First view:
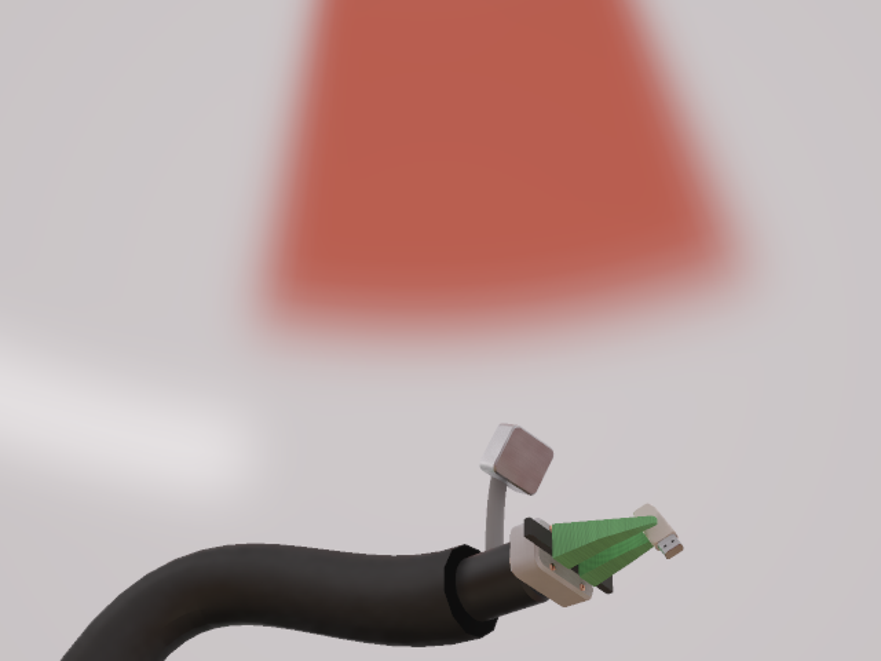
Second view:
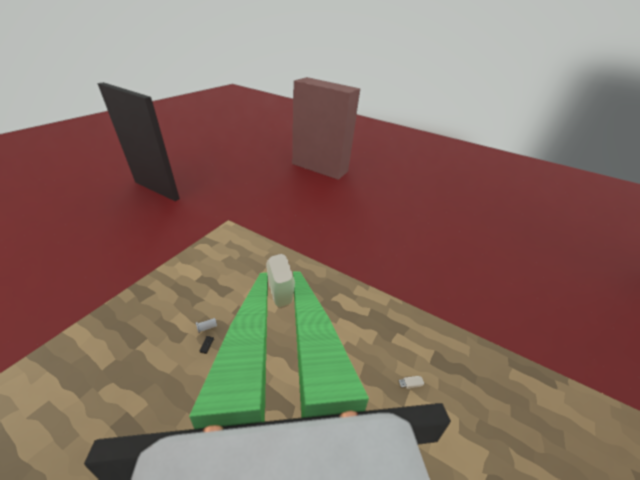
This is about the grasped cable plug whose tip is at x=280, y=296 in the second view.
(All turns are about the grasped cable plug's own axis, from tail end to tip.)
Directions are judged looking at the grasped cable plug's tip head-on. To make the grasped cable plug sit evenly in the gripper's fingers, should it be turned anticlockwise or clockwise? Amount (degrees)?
anticlockwise, 15.6°
